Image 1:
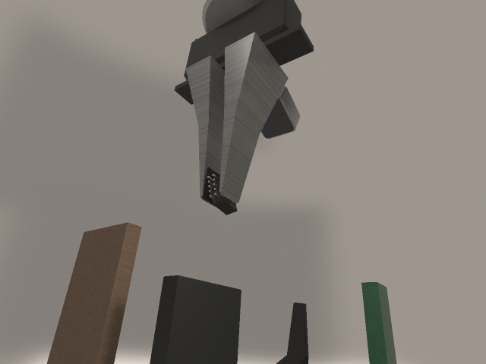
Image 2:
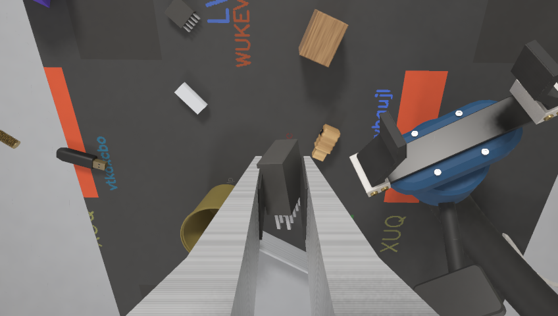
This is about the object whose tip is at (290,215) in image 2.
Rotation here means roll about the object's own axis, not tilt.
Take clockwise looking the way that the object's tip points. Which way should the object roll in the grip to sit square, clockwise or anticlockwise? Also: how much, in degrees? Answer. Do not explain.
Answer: anticlockwise, 16 degrees

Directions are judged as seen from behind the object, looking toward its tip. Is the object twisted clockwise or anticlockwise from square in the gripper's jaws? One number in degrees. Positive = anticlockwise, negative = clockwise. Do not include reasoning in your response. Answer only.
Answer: -16

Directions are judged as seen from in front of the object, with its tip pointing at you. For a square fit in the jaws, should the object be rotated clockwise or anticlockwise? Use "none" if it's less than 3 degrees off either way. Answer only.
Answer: clockwise
